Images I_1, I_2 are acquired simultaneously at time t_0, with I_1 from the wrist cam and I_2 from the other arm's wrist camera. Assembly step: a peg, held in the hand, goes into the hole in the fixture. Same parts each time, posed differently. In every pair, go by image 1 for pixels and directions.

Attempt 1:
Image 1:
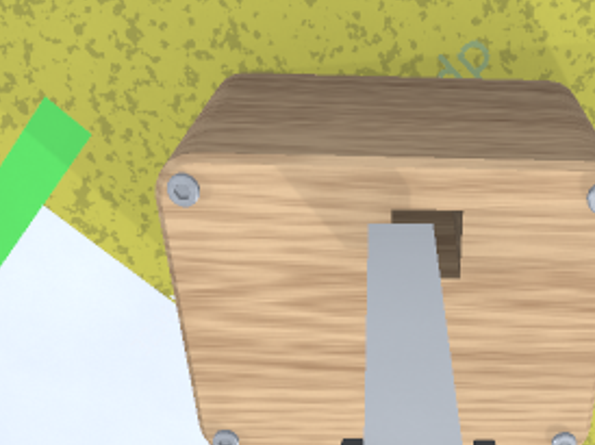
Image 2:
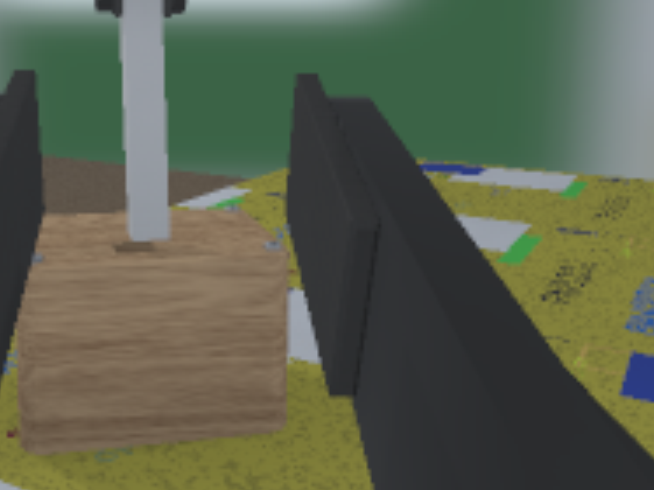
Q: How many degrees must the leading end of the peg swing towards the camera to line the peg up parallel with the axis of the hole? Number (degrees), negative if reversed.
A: 0

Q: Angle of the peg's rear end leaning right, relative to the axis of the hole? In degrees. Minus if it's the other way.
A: 2

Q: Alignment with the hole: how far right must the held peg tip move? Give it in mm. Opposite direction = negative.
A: 4

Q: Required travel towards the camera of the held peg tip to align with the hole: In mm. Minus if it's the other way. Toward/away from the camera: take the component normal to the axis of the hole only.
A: 0

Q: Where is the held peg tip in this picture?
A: (400, 255)

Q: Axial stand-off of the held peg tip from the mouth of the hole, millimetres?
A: 3 mm

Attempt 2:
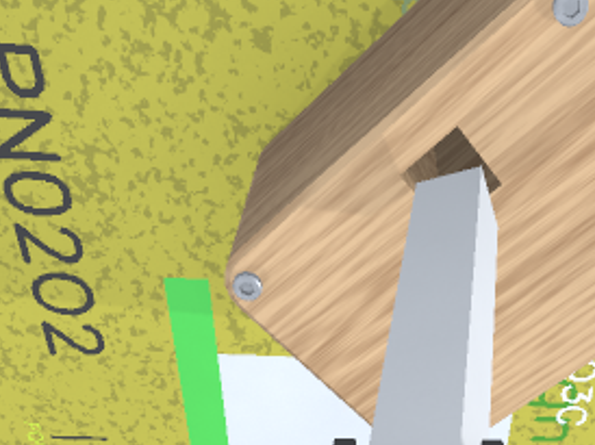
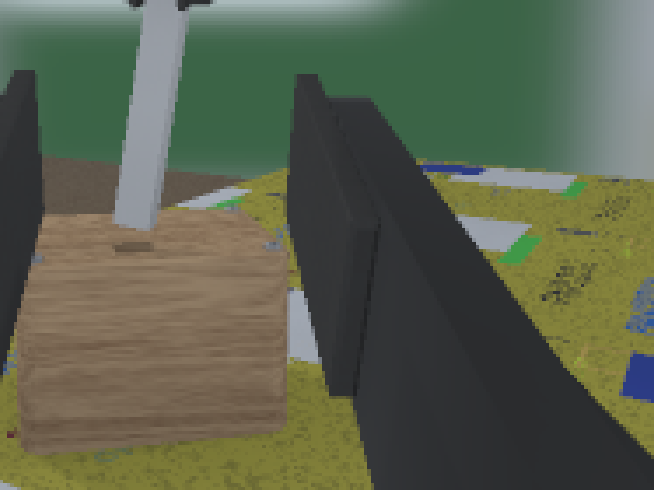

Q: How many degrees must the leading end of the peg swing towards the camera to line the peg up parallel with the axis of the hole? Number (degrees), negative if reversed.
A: -4

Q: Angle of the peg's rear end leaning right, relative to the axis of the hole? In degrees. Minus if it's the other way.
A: -8

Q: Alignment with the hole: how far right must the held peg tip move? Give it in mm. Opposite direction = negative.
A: 0

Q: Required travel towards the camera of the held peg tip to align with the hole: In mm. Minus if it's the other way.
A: 2

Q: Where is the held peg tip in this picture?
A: (457, 205)

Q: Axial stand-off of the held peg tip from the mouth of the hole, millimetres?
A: 7 mm

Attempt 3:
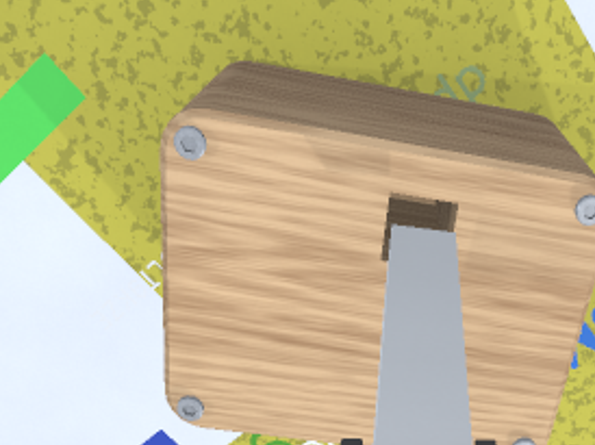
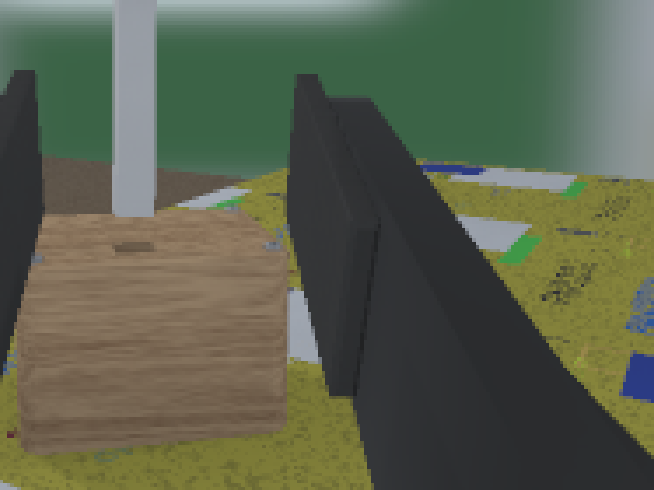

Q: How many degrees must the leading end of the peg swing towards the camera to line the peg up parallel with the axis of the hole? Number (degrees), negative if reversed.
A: -4

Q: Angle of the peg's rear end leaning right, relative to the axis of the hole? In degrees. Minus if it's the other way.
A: -3

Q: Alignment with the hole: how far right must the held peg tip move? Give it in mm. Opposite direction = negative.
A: 0

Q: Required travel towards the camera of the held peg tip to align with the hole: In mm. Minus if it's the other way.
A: 2

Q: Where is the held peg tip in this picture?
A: (419, 259)

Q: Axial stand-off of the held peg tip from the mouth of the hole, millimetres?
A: 10 mm

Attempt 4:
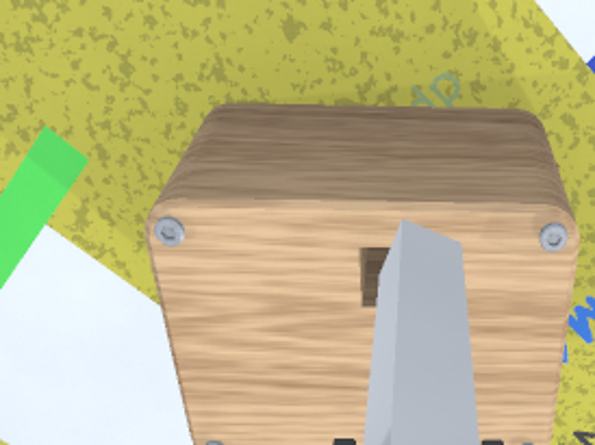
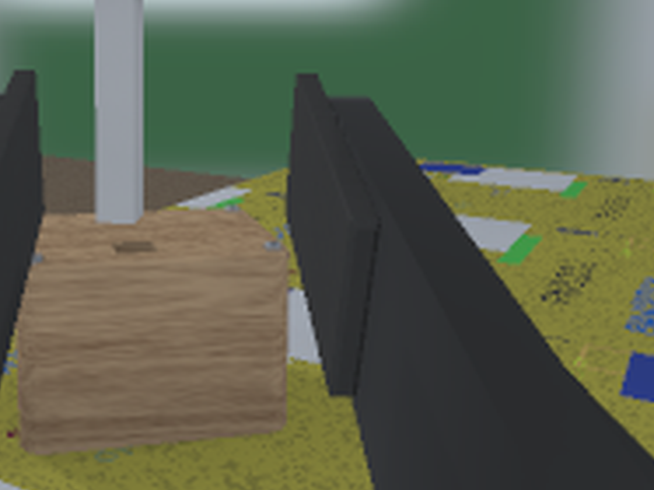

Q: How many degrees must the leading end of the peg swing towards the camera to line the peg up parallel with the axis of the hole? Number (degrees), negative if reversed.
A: 3

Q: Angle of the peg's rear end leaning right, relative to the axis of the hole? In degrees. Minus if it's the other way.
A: 0

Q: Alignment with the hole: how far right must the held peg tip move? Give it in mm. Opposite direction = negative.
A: -5

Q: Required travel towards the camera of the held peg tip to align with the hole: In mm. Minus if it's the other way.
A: -10

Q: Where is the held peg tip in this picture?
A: (419, 259)

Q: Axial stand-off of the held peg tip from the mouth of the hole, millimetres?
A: 12 mm

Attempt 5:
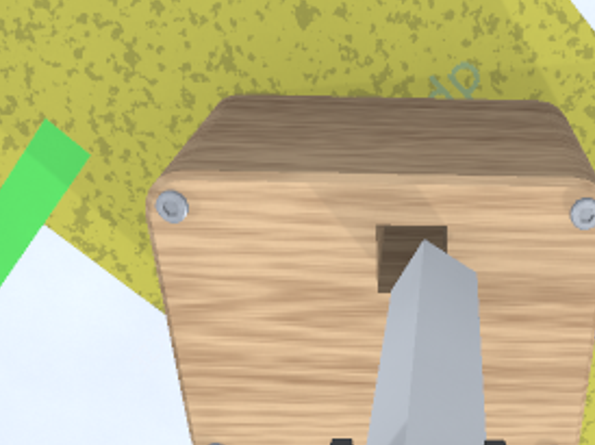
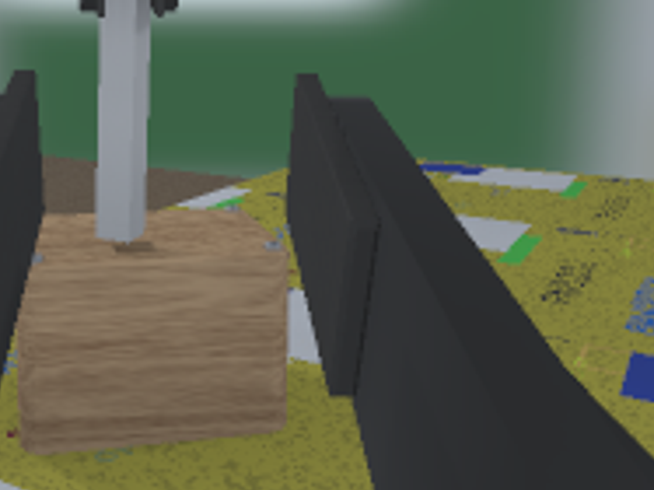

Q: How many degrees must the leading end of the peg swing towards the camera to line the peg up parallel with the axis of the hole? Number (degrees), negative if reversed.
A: 2

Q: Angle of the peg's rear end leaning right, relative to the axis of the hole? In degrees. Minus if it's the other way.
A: -2

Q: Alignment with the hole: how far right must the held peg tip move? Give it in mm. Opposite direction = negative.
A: -4

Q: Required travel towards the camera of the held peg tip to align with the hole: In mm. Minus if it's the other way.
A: 3

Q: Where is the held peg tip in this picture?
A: (433, 281)

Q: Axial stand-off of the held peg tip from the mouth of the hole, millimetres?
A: 3 mm
